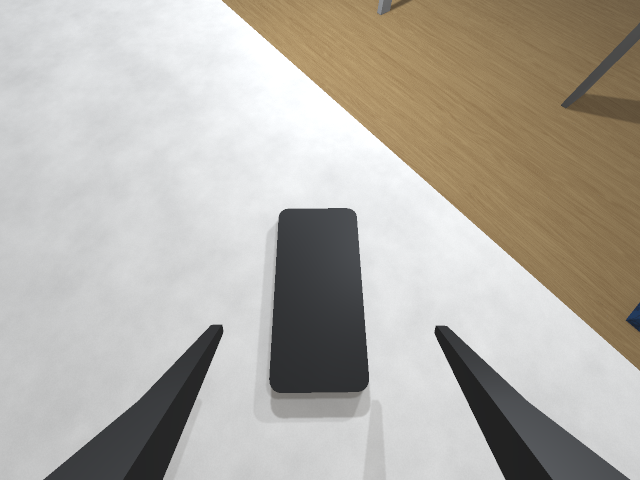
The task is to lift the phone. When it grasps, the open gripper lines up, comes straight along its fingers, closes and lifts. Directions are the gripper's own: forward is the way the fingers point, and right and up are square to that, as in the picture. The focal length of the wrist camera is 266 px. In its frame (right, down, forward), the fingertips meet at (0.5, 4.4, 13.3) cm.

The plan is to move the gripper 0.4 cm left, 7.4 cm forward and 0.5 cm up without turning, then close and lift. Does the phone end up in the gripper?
No
